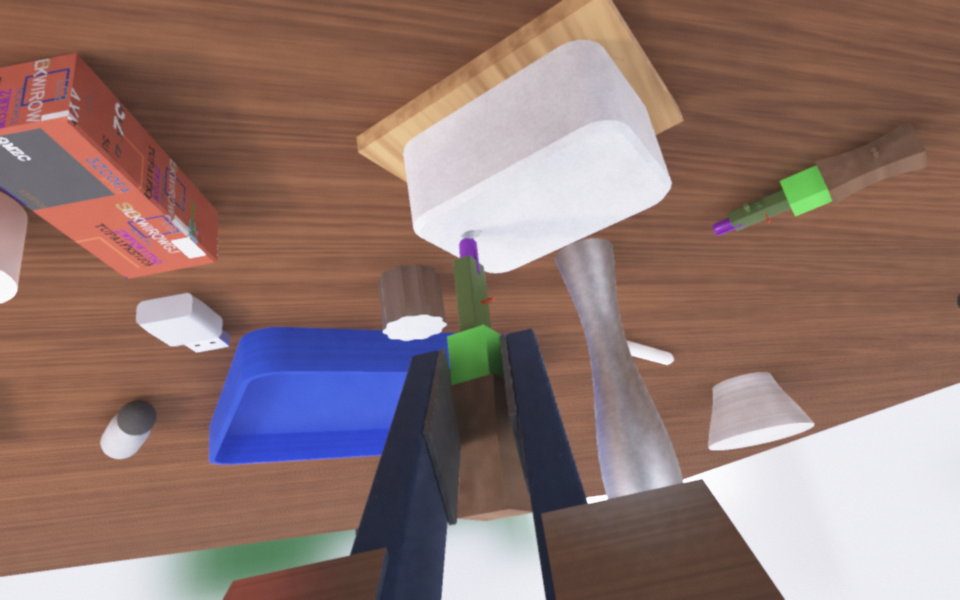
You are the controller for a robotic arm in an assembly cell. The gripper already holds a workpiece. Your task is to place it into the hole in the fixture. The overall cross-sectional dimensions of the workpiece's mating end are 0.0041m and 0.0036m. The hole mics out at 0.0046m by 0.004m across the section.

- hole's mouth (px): (471, 235)
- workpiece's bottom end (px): (466, 241)
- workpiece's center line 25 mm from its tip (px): (478, 348)
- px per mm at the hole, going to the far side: 2.3
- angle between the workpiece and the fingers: 51.4°
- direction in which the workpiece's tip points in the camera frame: [-0.11, -0.90, 0.42]
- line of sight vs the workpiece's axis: 59.3°
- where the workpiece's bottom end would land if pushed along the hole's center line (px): (464, 231)
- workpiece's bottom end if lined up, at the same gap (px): (472, 244)
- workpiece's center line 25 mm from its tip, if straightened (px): (484, 348)
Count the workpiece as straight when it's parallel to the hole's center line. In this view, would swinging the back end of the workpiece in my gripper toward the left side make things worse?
Yes
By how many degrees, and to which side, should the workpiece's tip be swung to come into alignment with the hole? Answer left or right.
3.0 degrees, left
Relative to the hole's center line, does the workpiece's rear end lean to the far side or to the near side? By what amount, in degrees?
near side, 1.0°
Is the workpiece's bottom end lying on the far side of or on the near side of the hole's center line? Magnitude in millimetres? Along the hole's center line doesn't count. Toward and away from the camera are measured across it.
near side, 2.0 mm
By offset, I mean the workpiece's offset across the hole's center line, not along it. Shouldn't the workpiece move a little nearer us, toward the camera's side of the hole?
No
